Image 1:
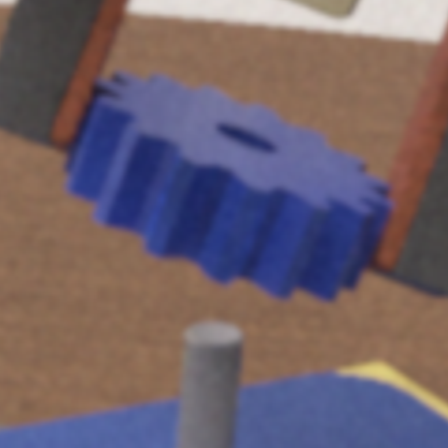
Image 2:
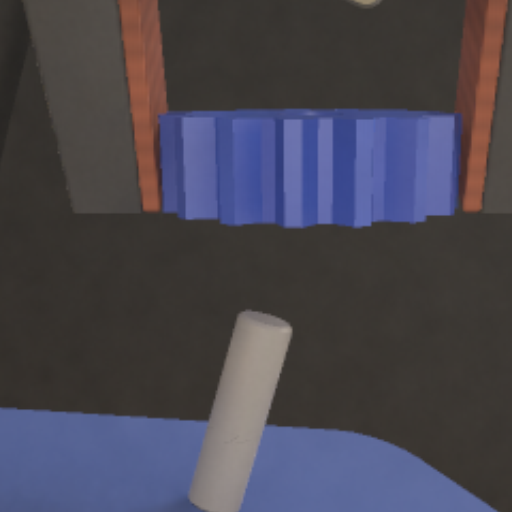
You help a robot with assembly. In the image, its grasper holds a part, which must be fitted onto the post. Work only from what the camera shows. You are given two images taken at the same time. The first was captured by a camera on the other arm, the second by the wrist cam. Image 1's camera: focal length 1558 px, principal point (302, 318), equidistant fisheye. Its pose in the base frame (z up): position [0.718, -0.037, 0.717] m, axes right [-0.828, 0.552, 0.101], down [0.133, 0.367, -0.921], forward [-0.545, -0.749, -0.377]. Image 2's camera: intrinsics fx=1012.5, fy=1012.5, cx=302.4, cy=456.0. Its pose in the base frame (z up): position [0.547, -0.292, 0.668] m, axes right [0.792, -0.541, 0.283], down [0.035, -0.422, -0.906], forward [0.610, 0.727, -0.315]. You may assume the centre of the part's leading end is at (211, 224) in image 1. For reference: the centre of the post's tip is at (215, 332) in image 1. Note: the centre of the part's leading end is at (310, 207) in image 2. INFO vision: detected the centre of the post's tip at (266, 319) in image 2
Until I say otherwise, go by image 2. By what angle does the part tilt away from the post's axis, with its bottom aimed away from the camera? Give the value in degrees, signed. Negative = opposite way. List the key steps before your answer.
If it were straight, the part would be seen about 85° from end-on
It's seen about 83° from end-on
Its back end leans 85 - 83 = 2° toward the camera, so its bottom points away from the camera
So: +2
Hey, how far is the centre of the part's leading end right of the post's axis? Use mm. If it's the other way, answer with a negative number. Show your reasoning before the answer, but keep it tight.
Bottom at (310, 207), post at (266, 319)
Gap along the axis ≈ 15.0 mm
Pushed straight on, it lands at (277, 317)
Its miss has a component of 10.7 px right
Scale that way ≈ 7.62 px/mm
Offset = 10.7 / 7.62 = 1.4 mm
So: +1.4
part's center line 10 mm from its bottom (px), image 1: (242, 148)
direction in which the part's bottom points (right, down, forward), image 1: [-0.38, 0.86, 0.33]
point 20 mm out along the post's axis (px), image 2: (310, 165)
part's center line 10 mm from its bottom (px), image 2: (310, 125)
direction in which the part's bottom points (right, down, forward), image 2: [0.00, 0.94, 0.35]
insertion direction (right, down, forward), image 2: [-0.28, 0.91, 0.32]
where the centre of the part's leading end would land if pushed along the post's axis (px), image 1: (201, 340)
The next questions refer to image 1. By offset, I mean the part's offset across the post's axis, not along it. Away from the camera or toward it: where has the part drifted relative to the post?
Toward it
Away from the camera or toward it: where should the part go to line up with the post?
Away from it
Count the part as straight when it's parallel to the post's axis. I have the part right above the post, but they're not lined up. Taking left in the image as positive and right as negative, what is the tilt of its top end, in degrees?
-16°
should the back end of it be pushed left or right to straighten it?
left
